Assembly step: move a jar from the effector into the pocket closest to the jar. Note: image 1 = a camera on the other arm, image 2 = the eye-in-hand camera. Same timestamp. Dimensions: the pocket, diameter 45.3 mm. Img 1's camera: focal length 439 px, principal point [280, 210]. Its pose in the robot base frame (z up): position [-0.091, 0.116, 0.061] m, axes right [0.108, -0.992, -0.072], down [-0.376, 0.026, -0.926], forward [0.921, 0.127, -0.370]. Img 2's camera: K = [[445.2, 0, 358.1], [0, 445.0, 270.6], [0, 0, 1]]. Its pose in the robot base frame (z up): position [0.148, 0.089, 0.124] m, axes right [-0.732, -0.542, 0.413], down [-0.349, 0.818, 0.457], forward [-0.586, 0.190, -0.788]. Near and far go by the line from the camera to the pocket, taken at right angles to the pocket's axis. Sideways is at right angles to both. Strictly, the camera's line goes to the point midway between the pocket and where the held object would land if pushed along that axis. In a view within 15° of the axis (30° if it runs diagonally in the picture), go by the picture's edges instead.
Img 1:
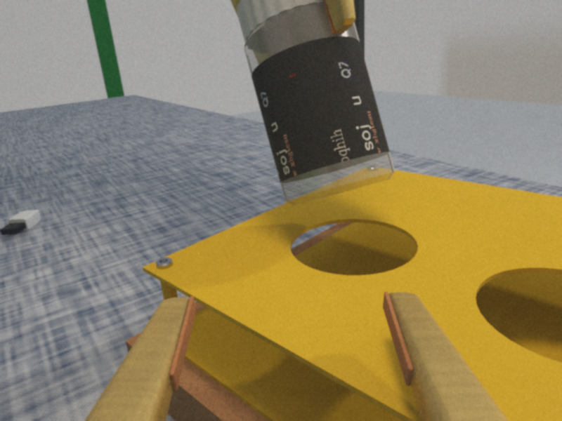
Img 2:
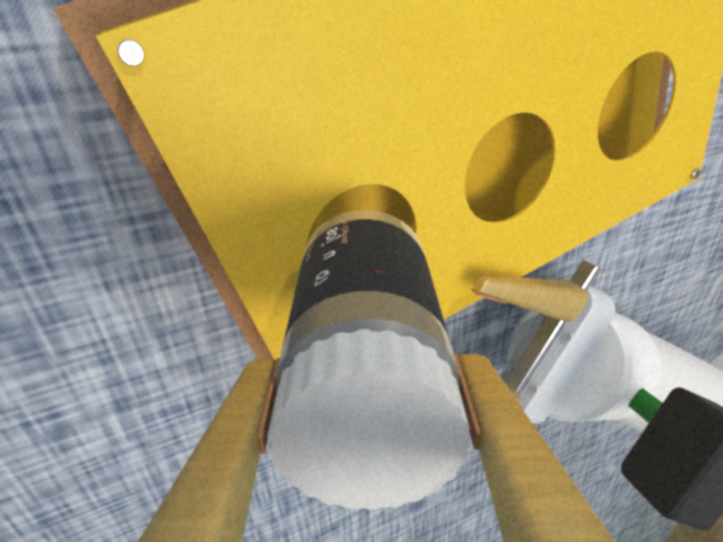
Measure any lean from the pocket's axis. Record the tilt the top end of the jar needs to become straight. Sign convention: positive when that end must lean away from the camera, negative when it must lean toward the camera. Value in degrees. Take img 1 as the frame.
-19.9°
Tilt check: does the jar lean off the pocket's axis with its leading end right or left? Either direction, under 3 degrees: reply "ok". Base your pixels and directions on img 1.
Right
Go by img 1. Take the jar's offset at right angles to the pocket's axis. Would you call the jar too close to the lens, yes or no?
No
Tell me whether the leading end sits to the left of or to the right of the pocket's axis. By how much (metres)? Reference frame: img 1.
0.004 m left
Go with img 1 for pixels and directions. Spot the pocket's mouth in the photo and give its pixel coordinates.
[352, 243]
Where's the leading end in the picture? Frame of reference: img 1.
[340, 192]
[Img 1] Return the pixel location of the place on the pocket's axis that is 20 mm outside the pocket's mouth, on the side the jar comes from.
[351, 191]
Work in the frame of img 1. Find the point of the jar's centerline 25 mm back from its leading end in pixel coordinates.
[322, 126]
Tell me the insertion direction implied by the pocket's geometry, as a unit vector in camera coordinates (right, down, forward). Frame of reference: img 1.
[0.07, 0.93, 0.37]
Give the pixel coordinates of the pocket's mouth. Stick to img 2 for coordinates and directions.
[364, 242]
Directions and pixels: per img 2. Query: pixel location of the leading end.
[364, 264]
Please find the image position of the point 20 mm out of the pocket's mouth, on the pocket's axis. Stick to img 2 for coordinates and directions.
[389, 266]
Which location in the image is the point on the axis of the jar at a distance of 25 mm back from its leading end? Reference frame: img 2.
[365, 306]
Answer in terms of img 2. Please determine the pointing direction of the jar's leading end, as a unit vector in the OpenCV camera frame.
[0.00, -0.49, 0.87]
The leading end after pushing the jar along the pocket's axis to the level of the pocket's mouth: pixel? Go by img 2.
[344, 243]
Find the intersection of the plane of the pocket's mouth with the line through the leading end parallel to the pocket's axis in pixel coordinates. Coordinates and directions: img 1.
[341, 235]
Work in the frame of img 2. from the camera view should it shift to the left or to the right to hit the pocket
to the right
